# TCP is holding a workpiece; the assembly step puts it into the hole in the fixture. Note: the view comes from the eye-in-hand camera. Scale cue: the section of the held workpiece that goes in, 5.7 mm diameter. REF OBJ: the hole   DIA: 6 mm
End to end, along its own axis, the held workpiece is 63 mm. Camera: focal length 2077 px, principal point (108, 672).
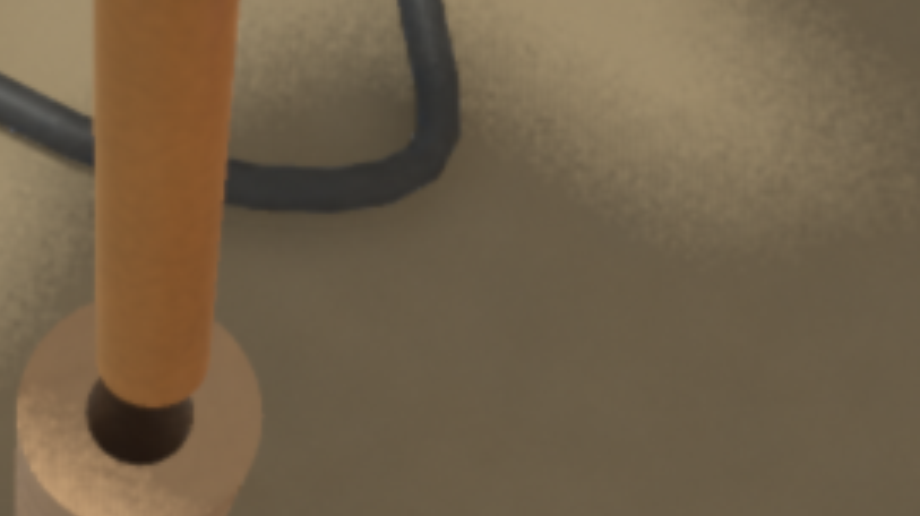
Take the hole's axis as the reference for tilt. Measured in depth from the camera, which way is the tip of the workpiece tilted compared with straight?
Toward the camera

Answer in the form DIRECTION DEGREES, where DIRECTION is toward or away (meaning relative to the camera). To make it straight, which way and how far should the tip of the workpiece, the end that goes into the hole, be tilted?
away 14

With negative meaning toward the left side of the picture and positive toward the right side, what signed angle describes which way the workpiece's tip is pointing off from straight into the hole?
+6°

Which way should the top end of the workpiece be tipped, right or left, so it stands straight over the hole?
It should be tipped right.

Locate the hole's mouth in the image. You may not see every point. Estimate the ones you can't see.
(139, 413)

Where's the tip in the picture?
(153, 357)

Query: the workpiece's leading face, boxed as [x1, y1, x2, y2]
[96, 309, 209, 406]

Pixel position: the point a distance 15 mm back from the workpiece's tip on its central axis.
(159, 174)

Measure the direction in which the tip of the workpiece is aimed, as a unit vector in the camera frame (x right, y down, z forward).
[0.00, 0.39, 0.92]

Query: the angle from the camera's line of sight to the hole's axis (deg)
16

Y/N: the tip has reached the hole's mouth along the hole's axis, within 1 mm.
No

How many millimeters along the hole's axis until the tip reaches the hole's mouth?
10 mm

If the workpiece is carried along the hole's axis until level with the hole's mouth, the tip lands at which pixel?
(140, 412)
